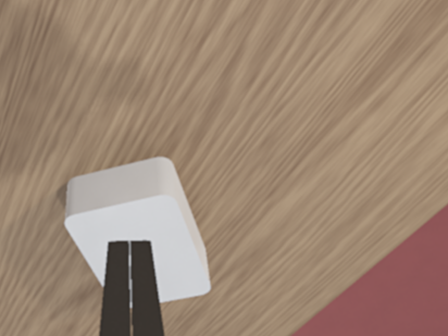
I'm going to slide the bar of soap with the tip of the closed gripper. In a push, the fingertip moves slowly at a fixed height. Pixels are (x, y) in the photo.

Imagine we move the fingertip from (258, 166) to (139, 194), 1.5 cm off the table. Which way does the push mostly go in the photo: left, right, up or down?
left

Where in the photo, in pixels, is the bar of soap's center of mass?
(141, 238)

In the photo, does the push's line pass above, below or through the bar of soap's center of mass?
Above it

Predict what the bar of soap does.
It slides, and turns counterclockwise by about 20° (seen from above).
